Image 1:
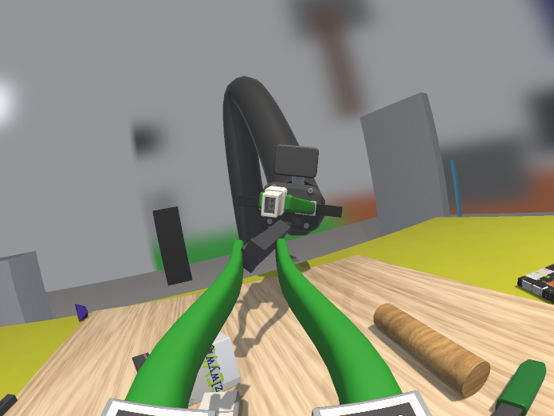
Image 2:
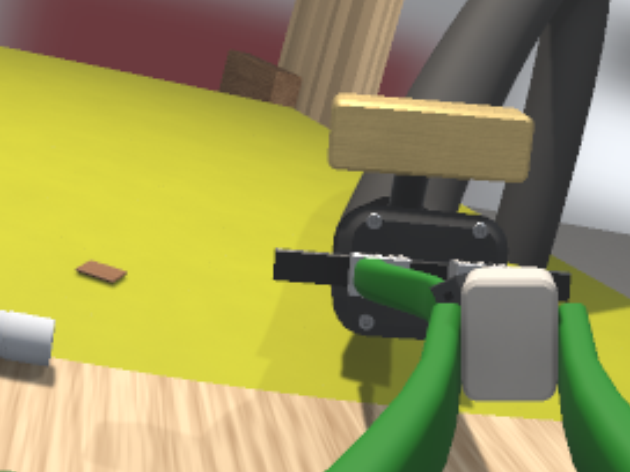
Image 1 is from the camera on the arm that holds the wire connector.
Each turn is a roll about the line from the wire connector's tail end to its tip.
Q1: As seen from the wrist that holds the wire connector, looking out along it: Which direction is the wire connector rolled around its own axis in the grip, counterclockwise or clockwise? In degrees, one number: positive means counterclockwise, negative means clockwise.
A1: -30

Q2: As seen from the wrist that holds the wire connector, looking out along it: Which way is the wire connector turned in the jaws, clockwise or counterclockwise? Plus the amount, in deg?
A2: 30 degrees clockwise

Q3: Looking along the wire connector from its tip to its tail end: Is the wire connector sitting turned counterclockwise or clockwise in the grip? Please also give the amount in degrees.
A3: 30 degrees counterclockwise
